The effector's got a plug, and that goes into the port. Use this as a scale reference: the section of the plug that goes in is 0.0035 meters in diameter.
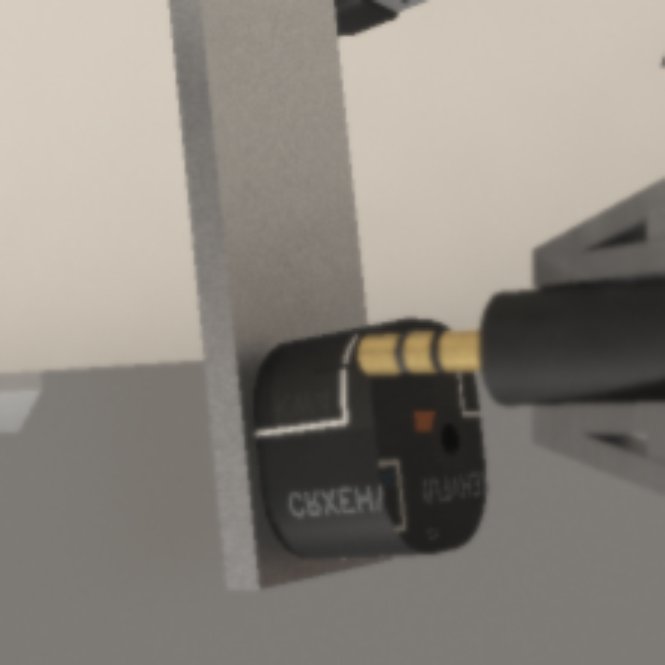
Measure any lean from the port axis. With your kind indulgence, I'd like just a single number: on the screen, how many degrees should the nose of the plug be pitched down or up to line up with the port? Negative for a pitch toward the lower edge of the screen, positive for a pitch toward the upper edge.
-6°
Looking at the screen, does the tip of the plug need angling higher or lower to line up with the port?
Lower
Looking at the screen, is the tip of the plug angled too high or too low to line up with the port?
Too high
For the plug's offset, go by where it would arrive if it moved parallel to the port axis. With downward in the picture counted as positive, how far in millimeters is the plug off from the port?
-10 mm
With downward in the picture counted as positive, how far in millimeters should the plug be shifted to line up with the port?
+10 mm
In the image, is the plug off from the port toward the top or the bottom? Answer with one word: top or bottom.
top
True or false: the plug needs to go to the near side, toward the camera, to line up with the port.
False
